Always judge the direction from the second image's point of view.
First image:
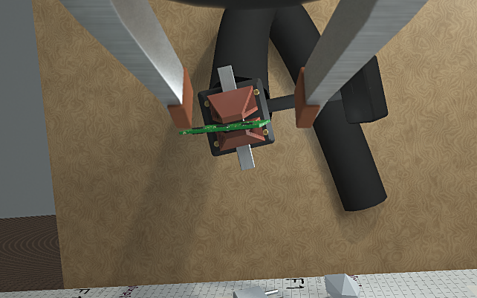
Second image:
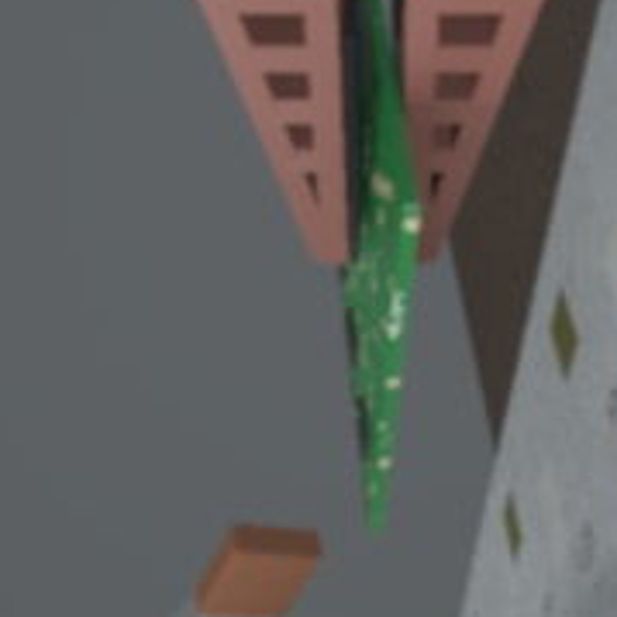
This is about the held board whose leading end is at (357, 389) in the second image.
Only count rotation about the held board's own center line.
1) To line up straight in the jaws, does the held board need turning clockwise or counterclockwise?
clockwise
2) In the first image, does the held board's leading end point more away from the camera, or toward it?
toward
